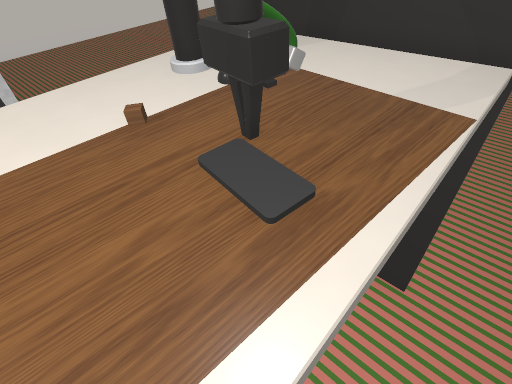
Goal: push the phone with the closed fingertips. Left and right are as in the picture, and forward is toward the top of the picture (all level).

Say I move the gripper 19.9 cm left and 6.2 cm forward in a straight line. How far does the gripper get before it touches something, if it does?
About 15.9 cm
